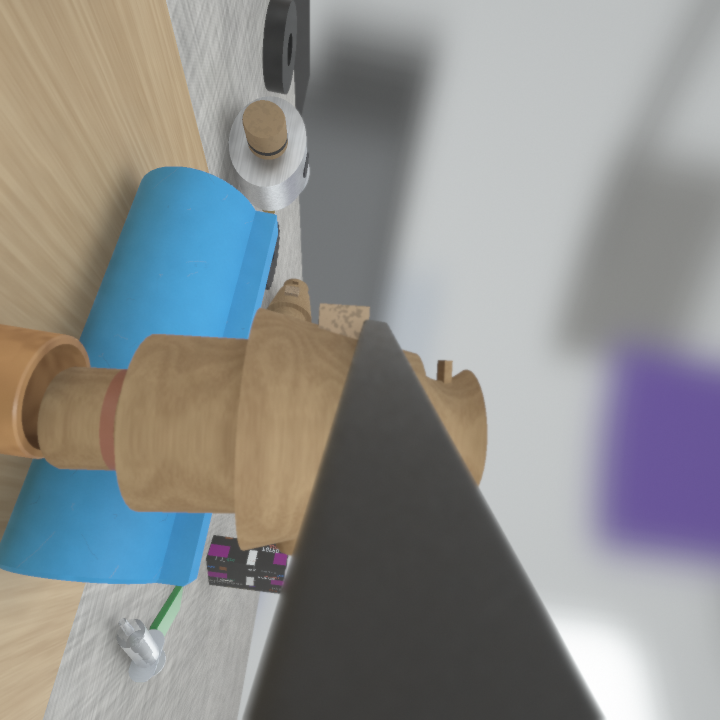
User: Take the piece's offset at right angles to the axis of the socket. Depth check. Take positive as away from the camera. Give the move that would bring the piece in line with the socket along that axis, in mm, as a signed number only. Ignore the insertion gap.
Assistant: -2.6
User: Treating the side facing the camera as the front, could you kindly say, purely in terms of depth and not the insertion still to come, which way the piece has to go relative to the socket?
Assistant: Toward the front
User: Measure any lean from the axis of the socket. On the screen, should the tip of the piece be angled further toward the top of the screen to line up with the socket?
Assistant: Yes
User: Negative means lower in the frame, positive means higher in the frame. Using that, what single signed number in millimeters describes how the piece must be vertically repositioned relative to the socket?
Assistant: +3.8 mm
